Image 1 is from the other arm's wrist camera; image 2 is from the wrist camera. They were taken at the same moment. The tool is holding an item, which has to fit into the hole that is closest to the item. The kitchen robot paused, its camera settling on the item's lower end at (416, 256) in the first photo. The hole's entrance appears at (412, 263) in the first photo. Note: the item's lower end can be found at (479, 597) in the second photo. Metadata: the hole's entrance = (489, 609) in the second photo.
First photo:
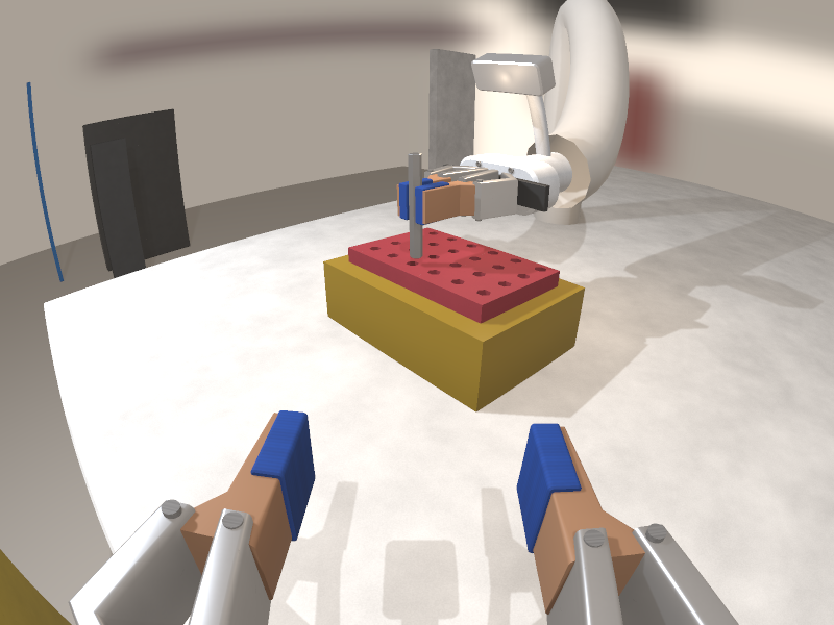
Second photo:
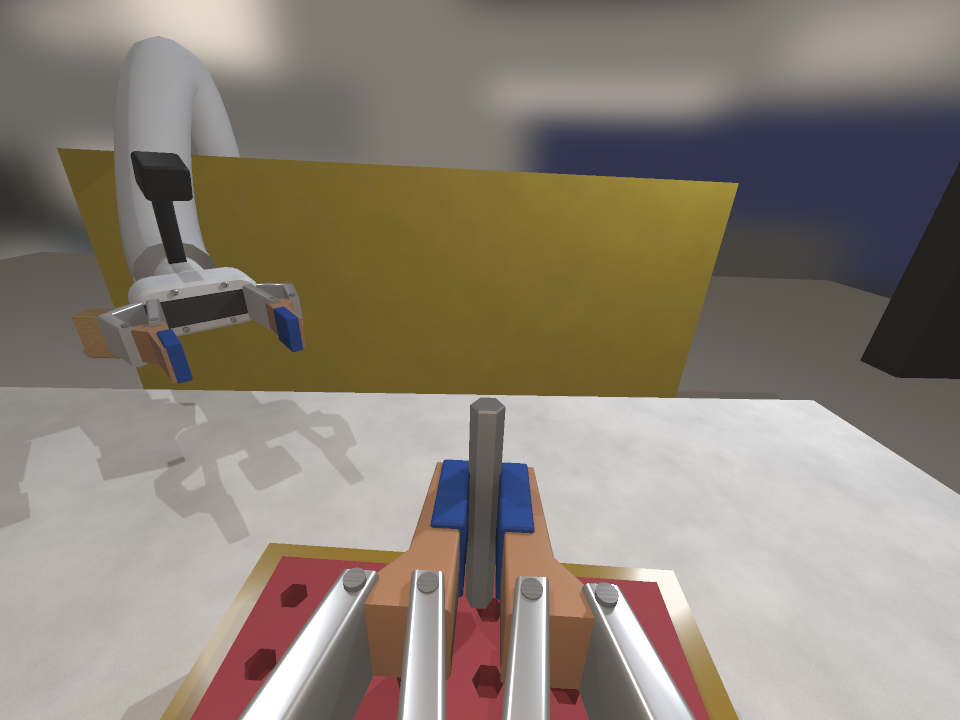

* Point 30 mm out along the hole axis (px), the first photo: (412, 224)
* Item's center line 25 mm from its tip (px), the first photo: (415, 224)
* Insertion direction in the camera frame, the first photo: [0.00, 0.90, 0.44]
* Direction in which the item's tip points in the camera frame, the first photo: [0.02, 0.88, 0.47]
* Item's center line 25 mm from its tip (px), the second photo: (481, 544)
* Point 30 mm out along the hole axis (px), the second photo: (494, 549)
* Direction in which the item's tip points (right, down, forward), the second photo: [-0.03, 0.92, 0.39]
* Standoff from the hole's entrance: 6.2 mm
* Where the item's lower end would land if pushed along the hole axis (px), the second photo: (478, 609)
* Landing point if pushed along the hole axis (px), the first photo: (416, 264)

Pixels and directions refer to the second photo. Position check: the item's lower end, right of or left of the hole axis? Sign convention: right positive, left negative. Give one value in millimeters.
-3.9

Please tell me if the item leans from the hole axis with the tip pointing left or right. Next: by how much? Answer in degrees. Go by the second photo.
1 degree right

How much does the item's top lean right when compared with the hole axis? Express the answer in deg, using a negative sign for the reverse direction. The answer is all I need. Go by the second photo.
-1

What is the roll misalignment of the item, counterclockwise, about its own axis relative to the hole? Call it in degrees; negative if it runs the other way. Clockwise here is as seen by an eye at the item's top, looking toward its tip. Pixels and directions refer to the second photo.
0

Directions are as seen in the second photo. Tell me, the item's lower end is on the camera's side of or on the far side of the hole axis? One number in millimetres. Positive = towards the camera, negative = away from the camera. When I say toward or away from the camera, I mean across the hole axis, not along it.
0.4

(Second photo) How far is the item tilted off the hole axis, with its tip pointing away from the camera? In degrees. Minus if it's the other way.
-2

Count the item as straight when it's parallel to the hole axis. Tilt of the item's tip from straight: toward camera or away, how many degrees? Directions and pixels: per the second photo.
Toward, 2°
